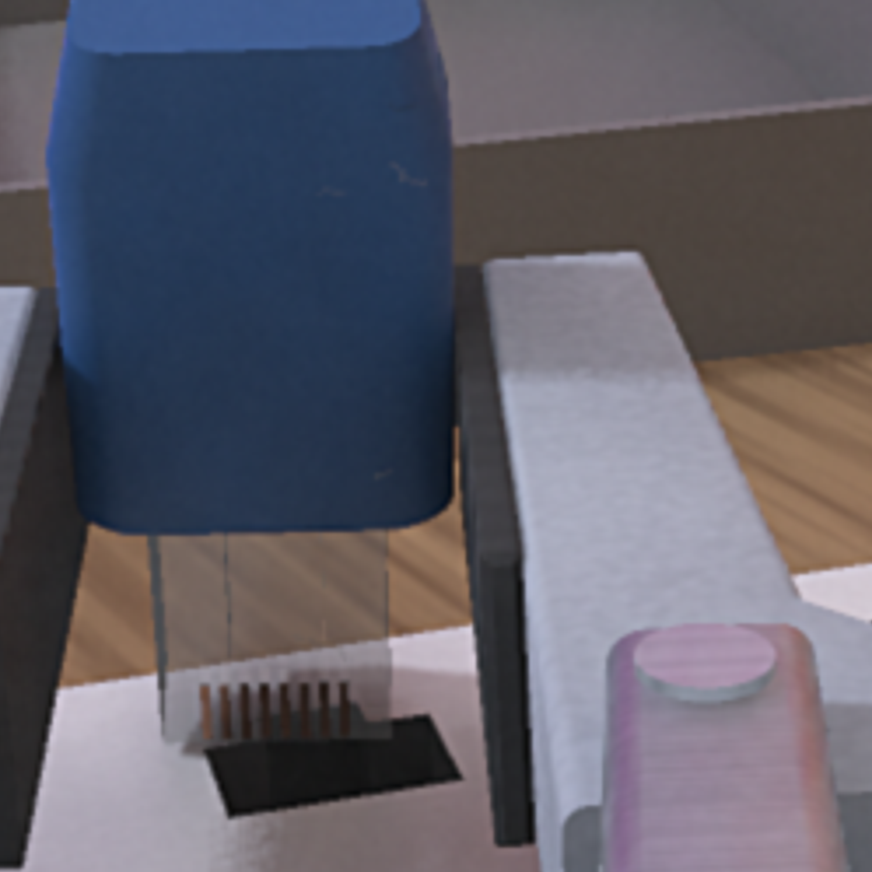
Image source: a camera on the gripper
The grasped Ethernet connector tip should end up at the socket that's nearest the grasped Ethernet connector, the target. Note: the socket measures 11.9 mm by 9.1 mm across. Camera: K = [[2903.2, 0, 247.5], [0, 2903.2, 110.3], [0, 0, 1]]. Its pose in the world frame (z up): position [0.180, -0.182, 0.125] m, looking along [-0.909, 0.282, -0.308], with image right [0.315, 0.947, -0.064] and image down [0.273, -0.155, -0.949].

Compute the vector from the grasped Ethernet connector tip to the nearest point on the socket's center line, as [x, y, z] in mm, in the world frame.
[5.6, 0.9, 0.0]

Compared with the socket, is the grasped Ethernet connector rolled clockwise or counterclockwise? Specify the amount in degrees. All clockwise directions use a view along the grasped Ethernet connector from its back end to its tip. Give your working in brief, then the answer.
Across its tip, its midline runs from (165, 703) to (389, 698)
Matched to the socket, that would run from (167, 719) to (386, 681)
So it's rolled about 13° clockwise
So: clockwise, 13 deg

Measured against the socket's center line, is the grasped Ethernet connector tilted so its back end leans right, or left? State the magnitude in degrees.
right, 1 deg

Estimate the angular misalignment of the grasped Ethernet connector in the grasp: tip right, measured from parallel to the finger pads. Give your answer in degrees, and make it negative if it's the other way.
-2

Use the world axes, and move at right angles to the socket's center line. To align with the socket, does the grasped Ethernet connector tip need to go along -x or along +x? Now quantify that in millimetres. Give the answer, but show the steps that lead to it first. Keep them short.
Move right ≈ 2.5 mm, along [0.30, 0.95, 0.00]
Move to the far side ≈ -5.1 mm, along [-0.95, 0.30, 0.00]
x: 2.5 × 0.3 + -5.1 × -0.95 = 5.6 mm
So: +x, 5.6 mm

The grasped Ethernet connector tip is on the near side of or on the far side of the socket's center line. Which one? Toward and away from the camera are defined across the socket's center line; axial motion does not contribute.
far side

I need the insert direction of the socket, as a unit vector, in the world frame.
[0.00, 0.00, -1.00]

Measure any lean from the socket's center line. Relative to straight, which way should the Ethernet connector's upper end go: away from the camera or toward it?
Its upper end should go away from the camera.

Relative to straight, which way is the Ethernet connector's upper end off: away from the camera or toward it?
Its upper end is off toward the camera.

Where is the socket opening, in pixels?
(331, 764)

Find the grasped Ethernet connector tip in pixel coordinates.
(277, 700)

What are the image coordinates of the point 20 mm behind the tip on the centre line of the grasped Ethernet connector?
(262, 381)

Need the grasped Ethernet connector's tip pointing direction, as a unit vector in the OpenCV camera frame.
[0.04, 0.87, 0.49]

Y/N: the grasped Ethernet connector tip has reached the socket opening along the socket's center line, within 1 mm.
yes

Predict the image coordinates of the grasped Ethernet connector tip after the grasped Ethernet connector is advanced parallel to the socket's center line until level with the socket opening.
(278, 716)

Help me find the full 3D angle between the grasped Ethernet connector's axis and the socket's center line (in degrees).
12 deg
